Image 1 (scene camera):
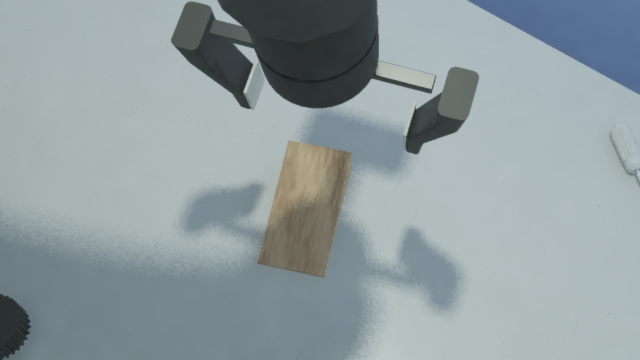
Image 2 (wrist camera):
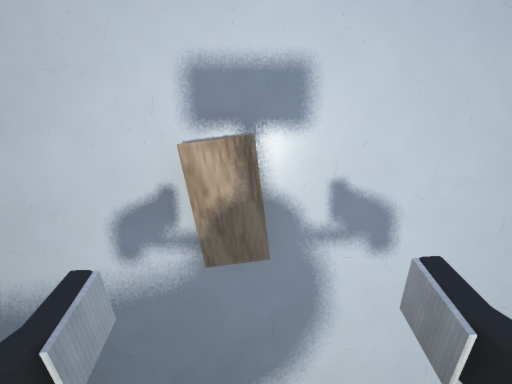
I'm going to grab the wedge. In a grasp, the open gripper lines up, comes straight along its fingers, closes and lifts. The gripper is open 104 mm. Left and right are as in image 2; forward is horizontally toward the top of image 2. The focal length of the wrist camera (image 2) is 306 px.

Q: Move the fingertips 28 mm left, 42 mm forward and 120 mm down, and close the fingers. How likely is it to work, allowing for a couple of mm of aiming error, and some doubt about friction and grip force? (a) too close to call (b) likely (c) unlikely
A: c

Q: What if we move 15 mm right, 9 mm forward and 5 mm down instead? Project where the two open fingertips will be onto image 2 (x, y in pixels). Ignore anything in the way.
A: (154, 263) and (440, 252)

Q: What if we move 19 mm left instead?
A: (52, 295) and (349, 283)

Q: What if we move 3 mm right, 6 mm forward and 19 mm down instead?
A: (135, 256) and (390, 246)

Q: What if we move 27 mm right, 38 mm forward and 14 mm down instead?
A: (189, 182) and (467, 171)

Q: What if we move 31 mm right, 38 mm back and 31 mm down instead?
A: (212, 332) and (429, 323)

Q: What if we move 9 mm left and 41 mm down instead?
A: (129, 249) and (345, 241)

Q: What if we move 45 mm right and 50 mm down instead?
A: (241, 242) and (443, 234)
